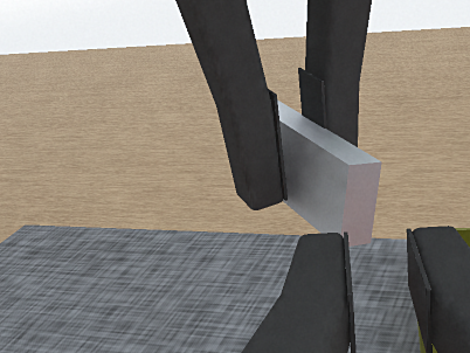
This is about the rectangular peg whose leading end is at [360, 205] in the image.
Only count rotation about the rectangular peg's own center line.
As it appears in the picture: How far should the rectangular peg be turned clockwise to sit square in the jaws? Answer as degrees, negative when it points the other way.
-12.3
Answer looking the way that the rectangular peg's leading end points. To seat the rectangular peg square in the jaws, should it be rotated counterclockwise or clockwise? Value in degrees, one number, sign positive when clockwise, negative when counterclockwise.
12.3
